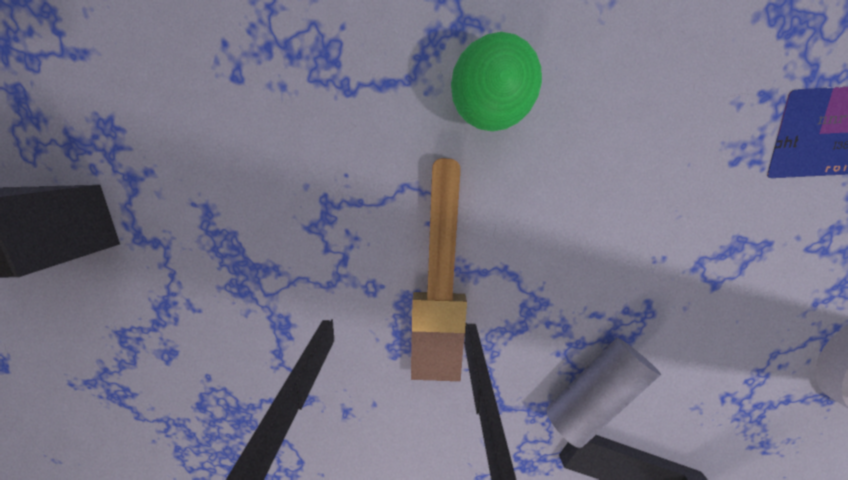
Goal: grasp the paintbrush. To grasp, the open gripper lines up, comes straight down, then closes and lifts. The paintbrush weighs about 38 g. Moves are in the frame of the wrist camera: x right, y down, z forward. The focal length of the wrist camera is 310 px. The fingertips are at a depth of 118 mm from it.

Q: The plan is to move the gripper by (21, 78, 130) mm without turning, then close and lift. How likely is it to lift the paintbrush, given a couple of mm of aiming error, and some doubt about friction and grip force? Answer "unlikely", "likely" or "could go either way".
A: could go either way
